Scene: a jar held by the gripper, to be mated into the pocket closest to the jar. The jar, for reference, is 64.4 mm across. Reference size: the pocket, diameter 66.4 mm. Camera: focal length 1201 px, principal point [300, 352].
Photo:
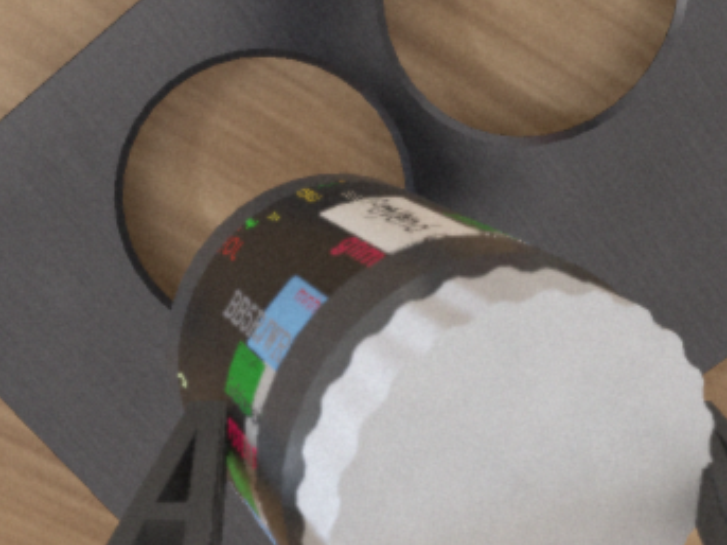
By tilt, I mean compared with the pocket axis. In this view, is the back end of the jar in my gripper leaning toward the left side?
No
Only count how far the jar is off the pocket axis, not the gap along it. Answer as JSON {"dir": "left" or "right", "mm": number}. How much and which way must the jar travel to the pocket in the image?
{"dir": "left", "mm": 11.0}
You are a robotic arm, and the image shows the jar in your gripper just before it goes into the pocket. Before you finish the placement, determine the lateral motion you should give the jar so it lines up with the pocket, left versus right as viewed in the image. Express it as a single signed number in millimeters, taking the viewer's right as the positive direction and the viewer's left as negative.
-11.0 mm
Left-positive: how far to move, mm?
11.0 mm
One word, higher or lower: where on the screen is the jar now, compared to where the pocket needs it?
lower
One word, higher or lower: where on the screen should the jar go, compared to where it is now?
higher
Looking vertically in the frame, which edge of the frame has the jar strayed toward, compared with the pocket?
The bottom edge
